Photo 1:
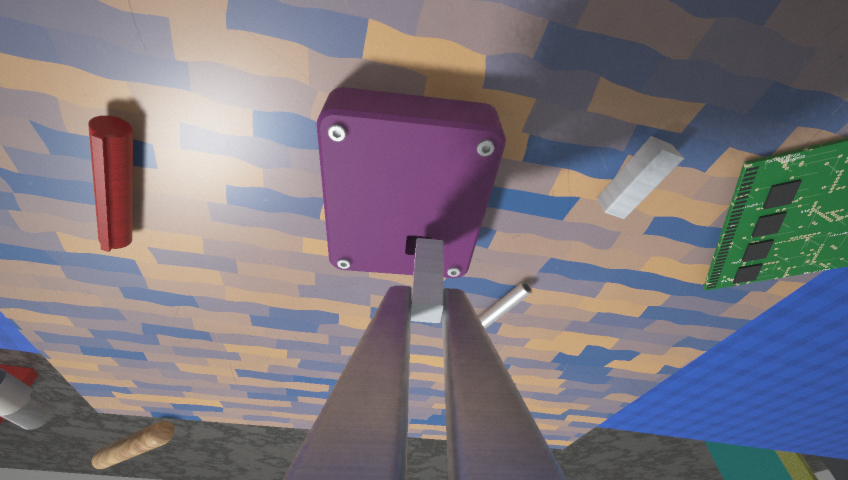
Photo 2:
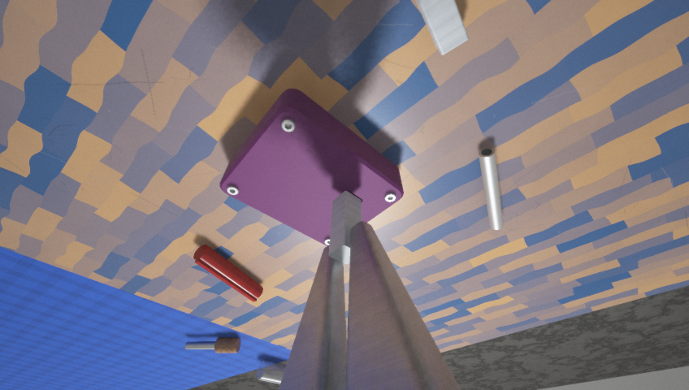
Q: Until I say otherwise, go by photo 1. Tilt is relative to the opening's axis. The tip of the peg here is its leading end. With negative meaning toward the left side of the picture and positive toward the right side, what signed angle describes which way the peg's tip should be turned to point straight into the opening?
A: -2°
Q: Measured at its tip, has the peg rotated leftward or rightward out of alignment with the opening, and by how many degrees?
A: Rightward, 2°
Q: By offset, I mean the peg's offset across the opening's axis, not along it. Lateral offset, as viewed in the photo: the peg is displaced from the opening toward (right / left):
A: Right
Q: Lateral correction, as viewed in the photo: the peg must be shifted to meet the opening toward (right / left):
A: Left
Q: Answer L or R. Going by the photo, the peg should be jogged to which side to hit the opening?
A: L
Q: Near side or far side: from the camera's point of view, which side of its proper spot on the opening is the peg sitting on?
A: Near side
